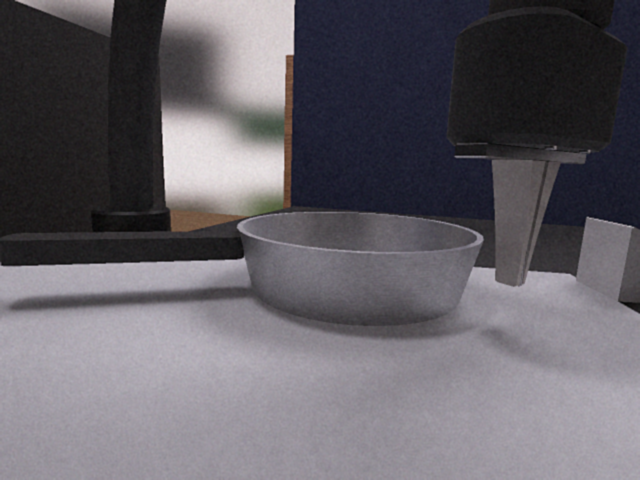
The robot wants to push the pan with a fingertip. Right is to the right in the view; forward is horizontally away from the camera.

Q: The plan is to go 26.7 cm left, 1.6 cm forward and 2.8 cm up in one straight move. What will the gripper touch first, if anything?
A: The pan
